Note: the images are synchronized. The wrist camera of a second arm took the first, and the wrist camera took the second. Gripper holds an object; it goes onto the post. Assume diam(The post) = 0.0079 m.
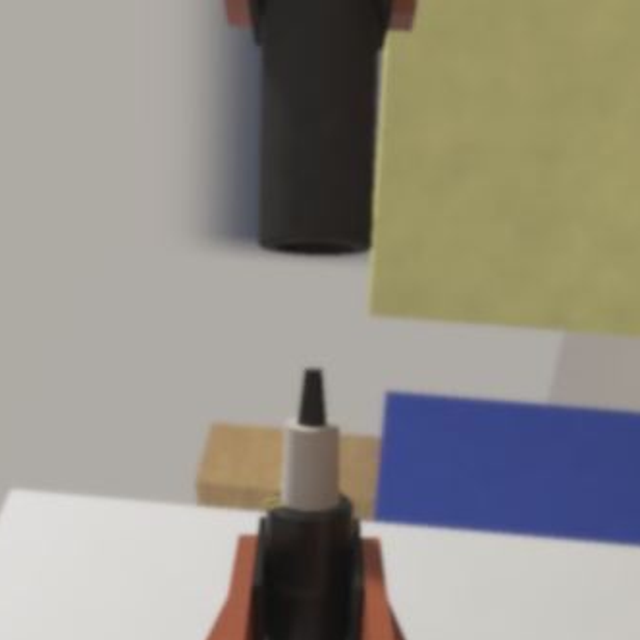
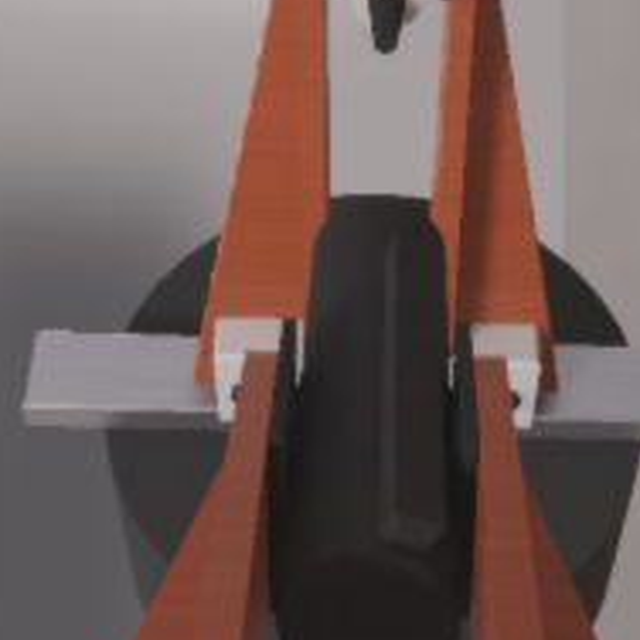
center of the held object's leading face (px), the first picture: [315, 248]
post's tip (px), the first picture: [313, 369]
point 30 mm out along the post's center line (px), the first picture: [319, 122]
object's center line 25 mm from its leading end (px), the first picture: [320, 14]
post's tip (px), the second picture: [385, 44]
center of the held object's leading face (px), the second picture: [379, 256]
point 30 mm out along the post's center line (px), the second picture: [380, 259]
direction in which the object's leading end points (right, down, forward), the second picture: [0.00, -0.51, 0.86]
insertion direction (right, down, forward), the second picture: [0.00, -0.71, 0.71]
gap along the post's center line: 16.7 mm
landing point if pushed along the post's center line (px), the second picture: [382, 142]
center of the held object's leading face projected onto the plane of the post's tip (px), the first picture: [311, 394]

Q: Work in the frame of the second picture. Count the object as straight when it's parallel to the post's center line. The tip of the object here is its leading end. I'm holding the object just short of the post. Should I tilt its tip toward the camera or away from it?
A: Toward the camera.

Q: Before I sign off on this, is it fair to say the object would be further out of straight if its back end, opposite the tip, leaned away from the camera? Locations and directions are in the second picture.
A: No

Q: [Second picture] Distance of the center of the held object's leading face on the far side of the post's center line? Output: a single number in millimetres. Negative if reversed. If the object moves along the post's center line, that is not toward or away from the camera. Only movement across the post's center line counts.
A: +12.4

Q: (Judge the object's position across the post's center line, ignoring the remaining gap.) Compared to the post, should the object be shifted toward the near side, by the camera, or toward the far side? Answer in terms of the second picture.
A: Toward the near side, 12.4 mm.
